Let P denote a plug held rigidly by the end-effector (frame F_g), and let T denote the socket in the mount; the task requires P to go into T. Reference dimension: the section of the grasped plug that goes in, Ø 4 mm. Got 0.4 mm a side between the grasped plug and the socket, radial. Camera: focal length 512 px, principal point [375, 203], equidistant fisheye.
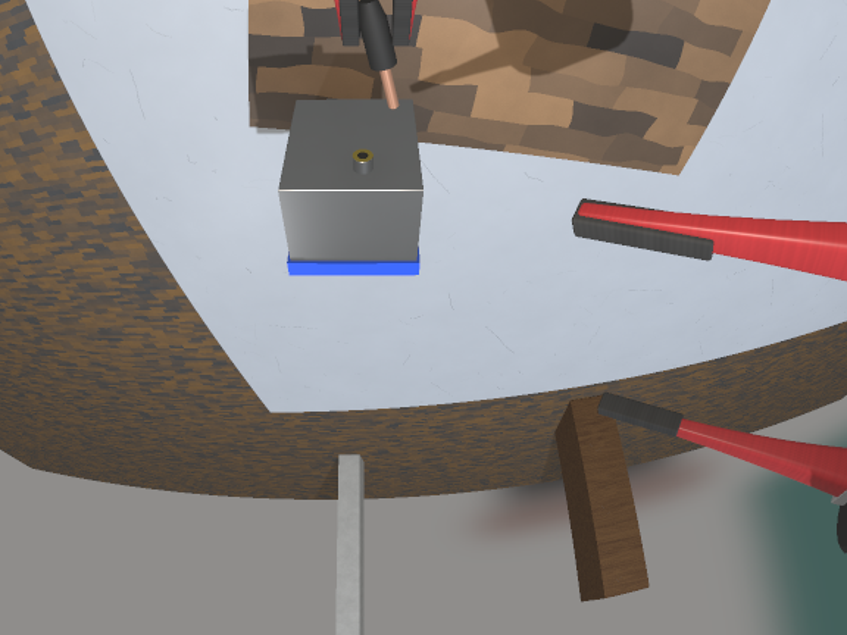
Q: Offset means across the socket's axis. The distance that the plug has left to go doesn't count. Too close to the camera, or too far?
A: Too close.

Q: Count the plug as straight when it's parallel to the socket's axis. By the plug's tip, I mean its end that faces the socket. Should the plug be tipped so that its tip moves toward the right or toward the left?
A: Its tip should move toward the left.

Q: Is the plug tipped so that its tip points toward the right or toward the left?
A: Its tip points toward the right.

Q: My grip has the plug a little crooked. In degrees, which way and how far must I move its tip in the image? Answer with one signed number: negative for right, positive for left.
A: 12.8°

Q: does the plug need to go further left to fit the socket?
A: yes
